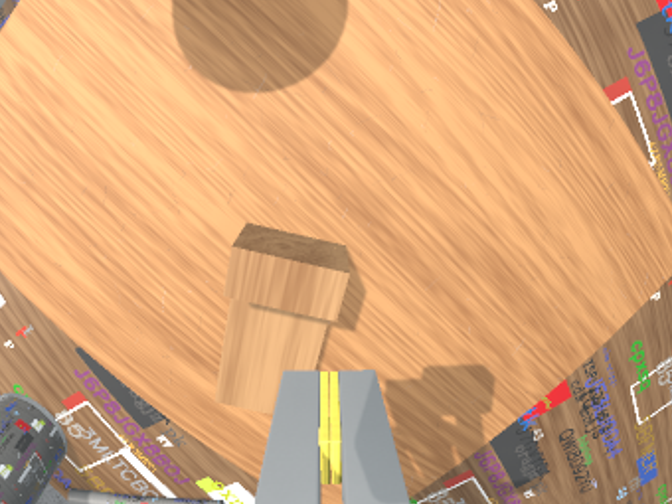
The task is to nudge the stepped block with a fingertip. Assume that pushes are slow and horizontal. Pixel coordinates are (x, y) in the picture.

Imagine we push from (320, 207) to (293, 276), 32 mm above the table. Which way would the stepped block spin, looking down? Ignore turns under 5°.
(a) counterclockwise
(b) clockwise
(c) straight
c
